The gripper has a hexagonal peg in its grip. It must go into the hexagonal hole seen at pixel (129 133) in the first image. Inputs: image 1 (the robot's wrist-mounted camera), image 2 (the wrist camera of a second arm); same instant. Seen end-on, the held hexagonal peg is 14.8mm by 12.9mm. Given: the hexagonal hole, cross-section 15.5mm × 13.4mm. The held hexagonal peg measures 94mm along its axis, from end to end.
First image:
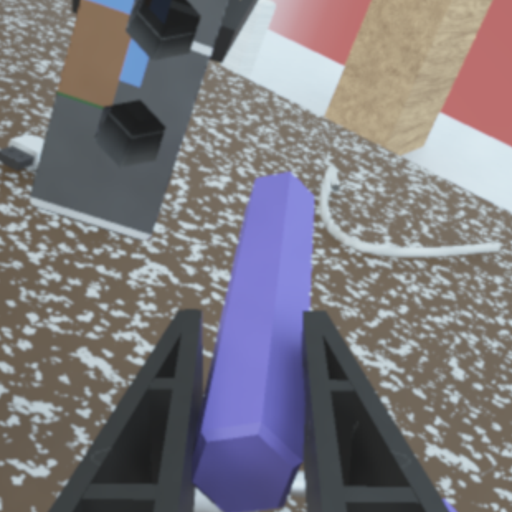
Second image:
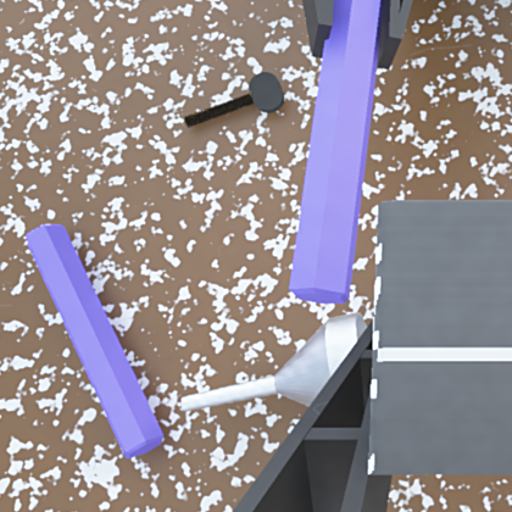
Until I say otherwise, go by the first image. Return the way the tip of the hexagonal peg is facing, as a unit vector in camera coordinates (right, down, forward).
[0.08, -0.41, 0.91]
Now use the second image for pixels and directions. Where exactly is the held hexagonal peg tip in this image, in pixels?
[319, 298]
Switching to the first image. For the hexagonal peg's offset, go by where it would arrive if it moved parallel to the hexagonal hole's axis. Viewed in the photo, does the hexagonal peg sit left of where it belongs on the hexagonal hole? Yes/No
No
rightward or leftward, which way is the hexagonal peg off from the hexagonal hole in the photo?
rightward
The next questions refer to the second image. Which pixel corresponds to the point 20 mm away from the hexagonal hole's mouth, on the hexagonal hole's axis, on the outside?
[463, 216]
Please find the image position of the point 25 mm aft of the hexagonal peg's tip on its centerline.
[332, 200]
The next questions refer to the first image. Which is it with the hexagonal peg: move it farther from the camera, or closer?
Move it closer to the camera, 9.5 mm.
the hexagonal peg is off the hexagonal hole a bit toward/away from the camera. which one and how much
away, 9.5 mm
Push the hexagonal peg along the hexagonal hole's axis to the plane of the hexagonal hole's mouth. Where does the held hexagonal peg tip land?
[279, 200]
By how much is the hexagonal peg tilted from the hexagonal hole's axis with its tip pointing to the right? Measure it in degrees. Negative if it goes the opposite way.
4
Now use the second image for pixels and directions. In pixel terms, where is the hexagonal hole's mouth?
[463, 298]
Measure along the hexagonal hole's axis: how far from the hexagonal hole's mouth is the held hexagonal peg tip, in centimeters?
0.06 cm
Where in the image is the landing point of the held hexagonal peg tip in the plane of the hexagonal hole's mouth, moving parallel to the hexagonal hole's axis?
[319, 301]
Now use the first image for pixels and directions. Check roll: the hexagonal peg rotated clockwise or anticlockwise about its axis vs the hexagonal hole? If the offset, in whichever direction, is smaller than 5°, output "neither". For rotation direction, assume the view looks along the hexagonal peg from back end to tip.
neither
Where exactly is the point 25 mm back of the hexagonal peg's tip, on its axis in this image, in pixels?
[273, 248]
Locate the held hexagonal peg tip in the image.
[279, 201]
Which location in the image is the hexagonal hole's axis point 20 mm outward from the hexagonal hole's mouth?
[116, 165]
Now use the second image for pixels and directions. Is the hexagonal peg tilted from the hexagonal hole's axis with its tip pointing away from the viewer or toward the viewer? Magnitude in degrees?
0°
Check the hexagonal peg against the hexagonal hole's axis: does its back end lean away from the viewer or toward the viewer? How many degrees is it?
0°
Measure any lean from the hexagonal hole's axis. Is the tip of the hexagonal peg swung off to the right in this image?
No.
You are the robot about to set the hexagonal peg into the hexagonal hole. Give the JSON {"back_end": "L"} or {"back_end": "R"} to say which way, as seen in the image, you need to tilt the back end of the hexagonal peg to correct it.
{"back_end": "L"}
